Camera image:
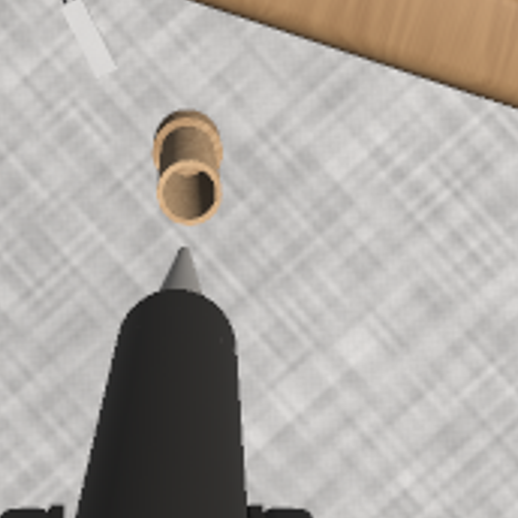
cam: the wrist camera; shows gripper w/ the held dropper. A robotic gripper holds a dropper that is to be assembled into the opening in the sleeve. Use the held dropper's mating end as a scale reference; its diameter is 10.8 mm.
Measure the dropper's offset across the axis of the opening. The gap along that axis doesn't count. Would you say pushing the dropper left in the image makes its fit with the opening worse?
Yes
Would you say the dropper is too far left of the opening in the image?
Yes
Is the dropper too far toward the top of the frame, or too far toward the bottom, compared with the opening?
Too far toward the bottom
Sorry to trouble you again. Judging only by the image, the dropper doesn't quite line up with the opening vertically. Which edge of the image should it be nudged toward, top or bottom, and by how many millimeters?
Top, 2.6 mm
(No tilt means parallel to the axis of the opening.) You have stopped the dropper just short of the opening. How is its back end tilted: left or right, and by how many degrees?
Left, 2°
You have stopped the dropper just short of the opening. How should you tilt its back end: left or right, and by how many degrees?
Right, 2°
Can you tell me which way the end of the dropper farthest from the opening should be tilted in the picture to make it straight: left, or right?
Right
